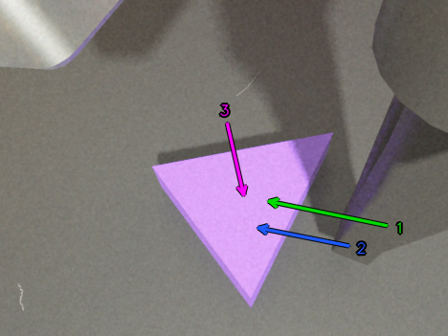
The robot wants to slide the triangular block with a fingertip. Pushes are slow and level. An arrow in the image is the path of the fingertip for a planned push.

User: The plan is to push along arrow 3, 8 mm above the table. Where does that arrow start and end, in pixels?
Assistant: From (227, 123) to (243, 194)

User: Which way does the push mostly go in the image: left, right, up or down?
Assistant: down

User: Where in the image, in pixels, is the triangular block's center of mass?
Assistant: (246, 202)

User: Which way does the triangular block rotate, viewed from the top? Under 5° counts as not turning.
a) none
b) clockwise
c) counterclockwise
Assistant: a
